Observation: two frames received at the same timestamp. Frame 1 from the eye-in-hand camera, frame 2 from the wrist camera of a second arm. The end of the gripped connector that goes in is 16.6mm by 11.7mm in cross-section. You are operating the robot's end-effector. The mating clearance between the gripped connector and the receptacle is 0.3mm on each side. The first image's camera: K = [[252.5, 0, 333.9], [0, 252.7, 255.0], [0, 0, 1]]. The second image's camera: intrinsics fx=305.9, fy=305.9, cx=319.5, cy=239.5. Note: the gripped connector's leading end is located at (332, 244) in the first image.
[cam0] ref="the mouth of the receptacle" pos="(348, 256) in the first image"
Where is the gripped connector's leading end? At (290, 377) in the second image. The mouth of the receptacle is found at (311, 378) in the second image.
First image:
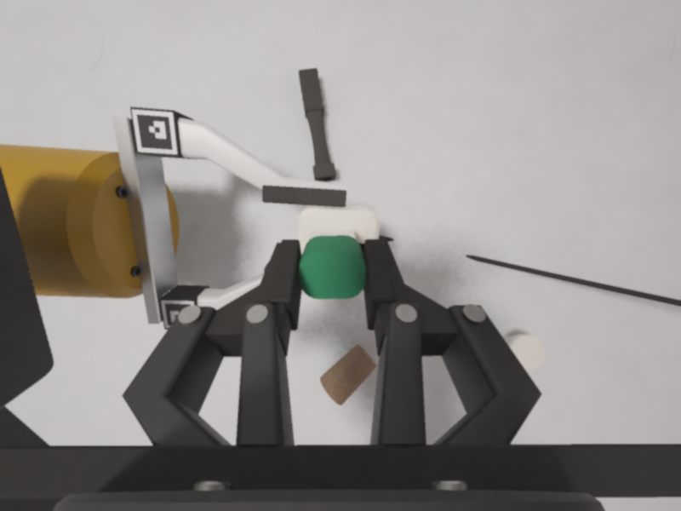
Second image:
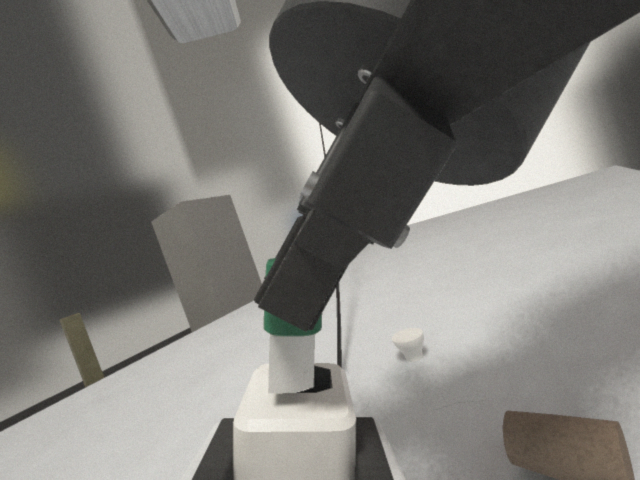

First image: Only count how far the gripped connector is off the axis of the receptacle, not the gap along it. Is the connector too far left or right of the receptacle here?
left
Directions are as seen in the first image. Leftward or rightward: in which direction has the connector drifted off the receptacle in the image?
Leftward
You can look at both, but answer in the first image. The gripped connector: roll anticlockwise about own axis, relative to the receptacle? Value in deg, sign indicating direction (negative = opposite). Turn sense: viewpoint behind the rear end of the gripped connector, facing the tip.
5
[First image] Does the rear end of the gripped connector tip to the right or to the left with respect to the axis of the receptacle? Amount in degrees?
1° left
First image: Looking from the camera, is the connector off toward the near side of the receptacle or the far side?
Near side
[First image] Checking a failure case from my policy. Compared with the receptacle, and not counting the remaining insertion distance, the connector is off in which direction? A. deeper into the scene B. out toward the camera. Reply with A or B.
B
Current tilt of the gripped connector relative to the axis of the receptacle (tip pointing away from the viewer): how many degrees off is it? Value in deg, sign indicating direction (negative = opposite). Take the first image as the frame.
-1
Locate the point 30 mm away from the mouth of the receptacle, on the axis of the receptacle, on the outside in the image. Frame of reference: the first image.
(356, 283)
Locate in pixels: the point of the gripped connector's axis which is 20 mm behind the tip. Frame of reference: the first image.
(332, 260)
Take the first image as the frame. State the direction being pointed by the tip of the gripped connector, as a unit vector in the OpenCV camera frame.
[-0.01, -0.32, 0.95]
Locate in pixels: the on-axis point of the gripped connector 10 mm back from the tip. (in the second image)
(292, 342)
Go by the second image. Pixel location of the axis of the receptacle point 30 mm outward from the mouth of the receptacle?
(312, 280)
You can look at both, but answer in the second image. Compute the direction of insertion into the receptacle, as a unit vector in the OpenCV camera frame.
[-0.01, 1.00, 0.04]
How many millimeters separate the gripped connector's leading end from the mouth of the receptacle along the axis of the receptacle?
4.0 mm
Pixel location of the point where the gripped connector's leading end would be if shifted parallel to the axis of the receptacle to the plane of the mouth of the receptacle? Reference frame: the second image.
(290, 391)
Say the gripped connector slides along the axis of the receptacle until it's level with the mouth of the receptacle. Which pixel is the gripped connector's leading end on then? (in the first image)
(332, 242)
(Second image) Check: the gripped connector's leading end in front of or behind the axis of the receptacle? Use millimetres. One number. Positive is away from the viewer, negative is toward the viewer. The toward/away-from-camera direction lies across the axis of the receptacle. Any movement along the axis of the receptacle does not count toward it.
-7.3
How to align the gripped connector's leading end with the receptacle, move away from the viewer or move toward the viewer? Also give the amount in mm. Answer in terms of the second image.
7.3 mm away
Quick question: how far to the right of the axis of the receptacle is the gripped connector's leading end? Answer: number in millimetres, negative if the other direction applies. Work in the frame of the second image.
-6.1
